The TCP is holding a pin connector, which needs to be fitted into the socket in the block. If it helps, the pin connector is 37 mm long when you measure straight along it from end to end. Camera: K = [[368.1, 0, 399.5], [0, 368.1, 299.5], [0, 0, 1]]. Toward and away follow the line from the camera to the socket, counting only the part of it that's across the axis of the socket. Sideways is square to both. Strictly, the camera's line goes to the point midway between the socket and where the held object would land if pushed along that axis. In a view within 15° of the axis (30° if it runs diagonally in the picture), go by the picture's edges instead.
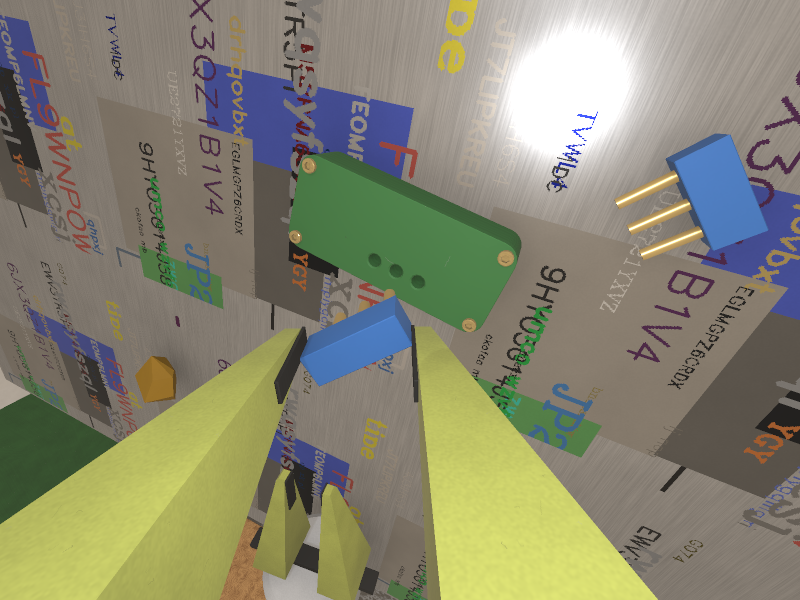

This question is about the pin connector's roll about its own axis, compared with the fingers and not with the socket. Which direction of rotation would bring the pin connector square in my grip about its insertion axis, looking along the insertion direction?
Clockwise

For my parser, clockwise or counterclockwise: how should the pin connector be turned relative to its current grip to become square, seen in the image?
clockwise

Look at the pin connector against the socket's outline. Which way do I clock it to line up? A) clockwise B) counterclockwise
A

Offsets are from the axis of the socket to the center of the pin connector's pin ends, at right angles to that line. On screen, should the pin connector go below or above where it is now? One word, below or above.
above

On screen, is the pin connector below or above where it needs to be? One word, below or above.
below

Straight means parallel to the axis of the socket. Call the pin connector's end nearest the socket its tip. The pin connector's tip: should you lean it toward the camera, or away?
toward

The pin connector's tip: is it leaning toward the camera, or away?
away

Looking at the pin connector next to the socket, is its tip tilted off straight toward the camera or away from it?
Its tip is tilted off away from the camera.

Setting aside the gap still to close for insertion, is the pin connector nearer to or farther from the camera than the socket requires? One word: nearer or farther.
farther

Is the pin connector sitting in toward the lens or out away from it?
out

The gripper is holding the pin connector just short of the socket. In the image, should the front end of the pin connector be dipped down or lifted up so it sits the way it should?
down
